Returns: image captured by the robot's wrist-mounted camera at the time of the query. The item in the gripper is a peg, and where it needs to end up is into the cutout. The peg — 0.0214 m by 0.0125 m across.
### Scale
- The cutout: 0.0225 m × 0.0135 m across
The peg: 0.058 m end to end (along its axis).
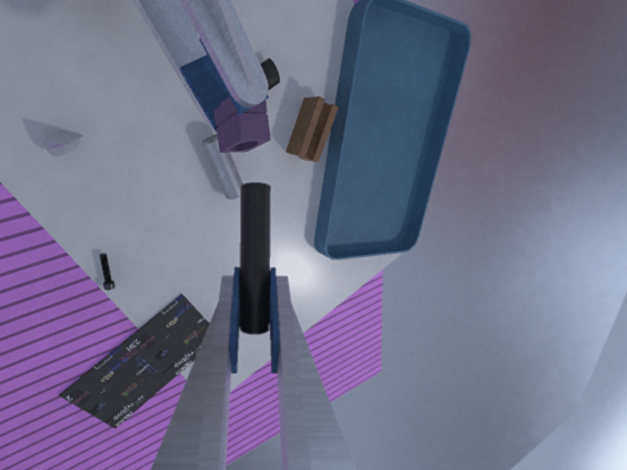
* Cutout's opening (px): (244, 146)
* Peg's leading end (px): (255, 187)
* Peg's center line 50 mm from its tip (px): (254, 308)
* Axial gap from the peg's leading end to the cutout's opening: 27 mm
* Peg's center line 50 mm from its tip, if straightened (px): (270, 304)
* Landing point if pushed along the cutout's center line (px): (246, 119)
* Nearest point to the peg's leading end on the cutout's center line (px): (250, 196)

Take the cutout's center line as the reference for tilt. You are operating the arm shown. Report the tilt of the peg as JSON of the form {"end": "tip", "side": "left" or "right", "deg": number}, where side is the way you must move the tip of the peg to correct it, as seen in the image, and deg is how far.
{"end": "tip", "side": "left", "deg": 8.0}

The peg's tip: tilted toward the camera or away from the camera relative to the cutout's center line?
Away

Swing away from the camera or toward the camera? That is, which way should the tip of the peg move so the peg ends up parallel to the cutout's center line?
Toward

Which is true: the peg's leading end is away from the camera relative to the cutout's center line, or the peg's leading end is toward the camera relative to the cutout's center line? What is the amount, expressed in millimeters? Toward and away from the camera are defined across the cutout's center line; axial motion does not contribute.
Unclear from this view: probably between 58 mm toward and 46 mm toward. A closer look or another angle would help.

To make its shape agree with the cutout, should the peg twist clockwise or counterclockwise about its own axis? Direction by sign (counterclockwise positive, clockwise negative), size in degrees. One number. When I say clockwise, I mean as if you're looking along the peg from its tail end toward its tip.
-29.6
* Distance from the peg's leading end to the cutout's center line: 50 mm
